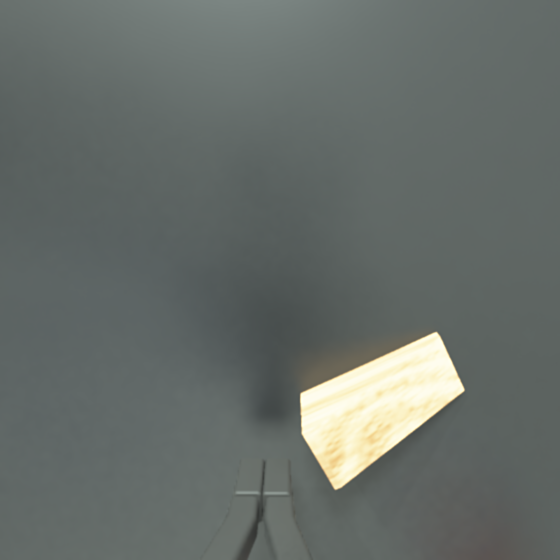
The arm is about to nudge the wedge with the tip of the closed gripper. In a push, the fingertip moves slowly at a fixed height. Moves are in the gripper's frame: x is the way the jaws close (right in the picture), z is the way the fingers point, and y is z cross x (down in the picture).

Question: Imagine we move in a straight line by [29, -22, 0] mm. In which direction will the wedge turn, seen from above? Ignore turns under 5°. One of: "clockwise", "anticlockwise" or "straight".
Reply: clockwise

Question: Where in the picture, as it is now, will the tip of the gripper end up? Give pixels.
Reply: [347, 419]

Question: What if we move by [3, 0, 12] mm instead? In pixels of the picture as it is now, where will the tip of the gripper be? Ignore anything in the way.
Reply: [274, 450]
